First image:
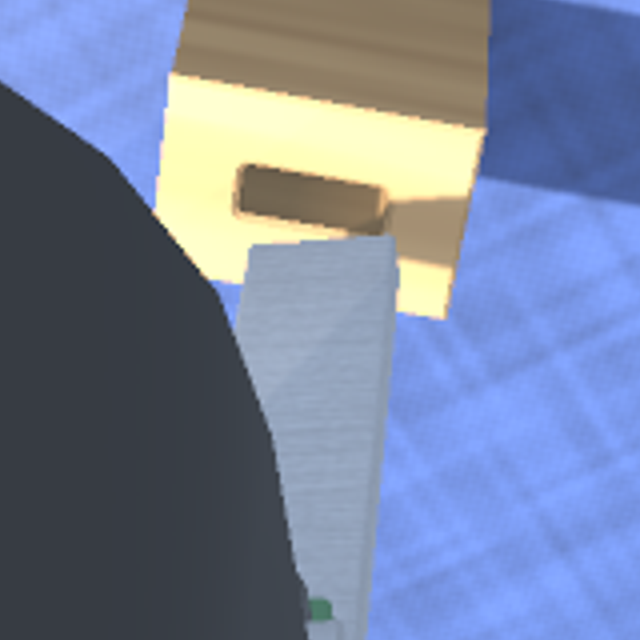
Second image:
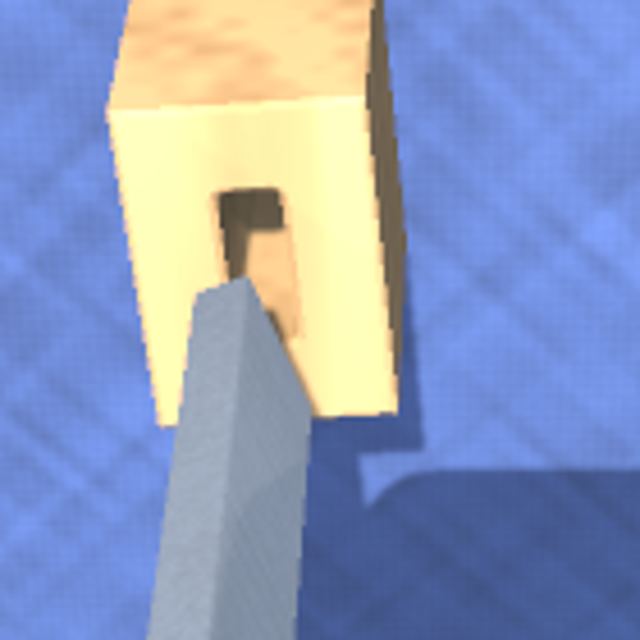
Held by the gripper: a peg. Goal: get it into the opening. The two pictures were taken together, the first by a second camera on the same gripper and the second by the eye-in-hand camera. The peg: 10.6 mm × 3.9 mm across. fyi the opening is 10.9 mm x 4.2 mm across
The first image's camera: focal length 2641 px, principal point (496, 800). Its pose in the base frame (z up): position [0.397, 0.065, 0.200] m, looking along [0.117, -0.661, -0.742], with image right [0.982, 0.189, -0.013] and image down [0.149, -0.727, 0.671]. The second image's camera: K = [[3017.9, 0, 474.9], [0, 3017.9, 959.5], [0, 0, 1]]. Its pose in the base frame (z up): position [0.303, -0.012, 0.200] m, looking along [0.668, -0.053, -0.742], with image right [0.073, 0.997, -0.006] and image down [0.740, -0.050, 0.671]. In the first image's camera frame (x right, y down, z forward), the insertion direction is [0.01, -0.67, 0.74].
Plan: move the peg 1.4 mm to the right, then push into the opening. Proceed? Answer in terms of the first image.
Not yet. That move goes the wrong way. Turn the peg 16 degrees clockwise, as seen from its rear end. Move the peg 1.4 mm to the left. Then slide it straight in.
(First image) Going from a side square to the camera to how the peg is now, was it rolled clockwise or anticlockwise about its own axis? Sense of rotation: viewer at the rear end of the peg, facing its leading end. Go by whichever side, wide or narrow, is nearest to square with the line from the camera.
Anticlockwise
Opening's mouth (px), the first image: (313, 203)
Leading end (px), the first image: (324, 263)
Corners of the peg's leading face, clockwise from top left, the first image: (247, 244), (394, 234), (400, 281), (255, 291)
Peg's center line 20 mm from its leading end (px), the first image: (303, 416)
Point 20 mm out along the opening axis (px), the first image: (294, 349)
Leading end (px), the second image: (253, 354)
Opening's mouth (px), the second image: (257, 271)
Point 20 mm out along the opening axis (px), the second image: (237, 438)
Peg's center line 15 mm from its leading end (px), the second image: (240, 484)
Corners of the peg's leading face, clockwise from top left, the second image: (191, 293), (248, 274), (313, 414), (258, 432)
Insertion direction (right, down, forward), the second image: [0.01, -0.67, 0.74]
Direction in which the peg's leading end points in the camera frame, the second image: [0.00, -0.66, 0.75]
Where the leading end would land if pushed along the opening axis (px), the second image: (261, 289)
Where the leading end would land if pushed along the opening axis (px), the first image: (331, 206)
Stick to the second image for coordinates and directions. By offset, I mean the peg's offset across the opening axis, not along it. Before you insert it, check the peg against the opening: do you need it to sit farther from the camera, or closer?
Closer
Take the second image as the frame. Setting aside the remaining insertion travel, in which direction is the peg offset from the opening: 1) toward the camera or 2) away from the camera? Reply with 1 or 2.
2
